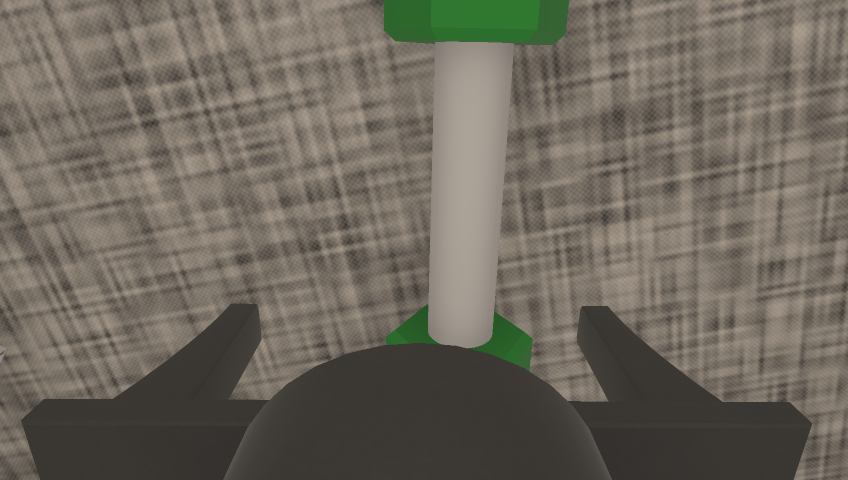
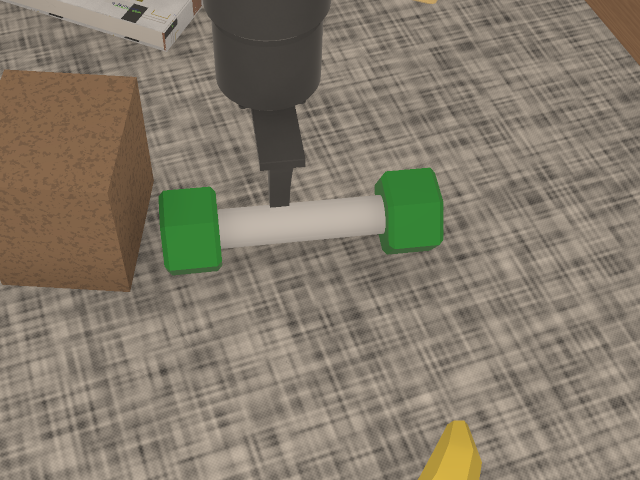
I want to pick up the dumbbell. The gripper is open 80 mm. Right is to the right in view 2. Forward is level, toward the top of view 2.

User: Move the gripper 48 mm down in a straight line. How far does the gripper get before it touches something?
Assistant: All the way
